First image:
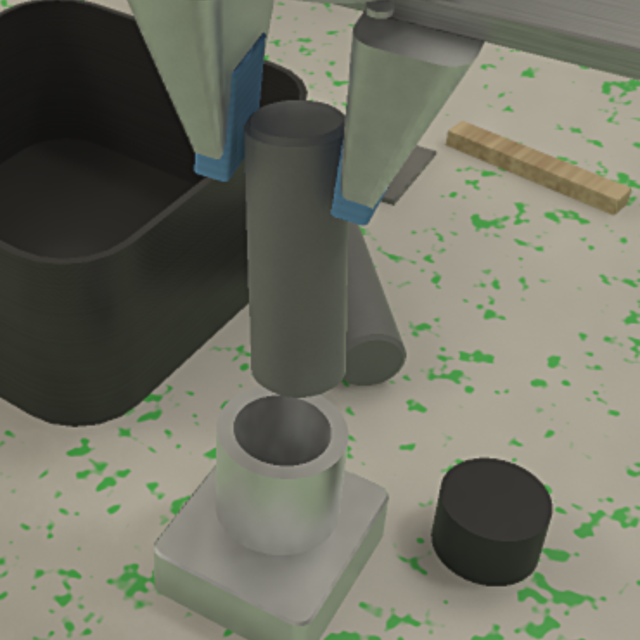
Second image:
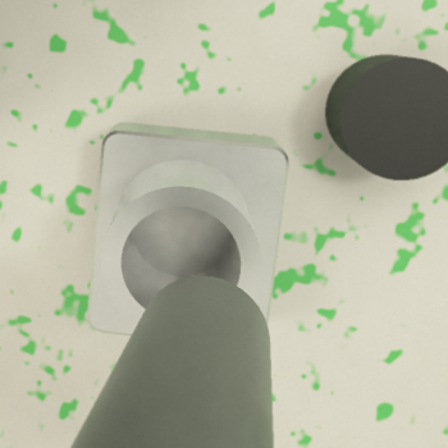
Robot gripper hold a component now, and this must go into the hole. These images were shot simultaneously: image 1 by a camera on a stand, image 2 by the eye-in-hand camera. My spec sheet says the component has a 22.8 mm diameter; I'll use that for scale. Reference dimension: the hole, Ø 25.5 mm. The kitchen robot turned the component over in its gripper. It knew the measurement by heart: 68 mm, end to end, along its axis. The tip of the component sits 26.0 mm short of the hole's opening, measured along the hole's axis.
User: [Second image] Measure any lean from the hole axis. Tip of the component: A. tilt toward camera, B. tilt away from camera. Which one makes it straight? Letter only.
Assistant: A
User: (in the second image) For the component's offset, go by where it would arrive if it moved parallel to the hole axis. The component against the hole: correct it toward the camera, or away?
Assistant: toward the camera
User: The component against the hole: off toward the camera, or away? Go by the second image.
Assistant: away
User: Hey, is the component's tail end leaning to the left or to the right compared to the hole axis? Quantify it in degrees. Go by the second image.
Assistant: left, 5.8 deg
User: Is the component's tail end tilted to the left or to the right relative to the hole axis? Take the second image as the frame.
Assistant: left
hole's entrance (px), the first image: (282, 429)
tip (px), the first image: (298, 373)
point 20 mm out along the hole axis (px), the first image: (286, 374)
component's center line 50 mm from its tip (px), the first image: (297, 192)
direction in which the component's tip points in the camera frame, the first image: [0.09, 0.86, 0.51]
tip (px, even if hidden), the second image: (204, 337)
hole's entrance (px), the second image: (180, 264)
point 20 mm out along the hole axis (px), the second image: (179, 300)
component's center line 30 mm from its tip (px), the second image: (186, 411)
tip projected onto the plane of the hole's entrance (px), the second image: (201, 284)
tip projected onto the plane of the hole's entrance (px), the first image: (292, 446)
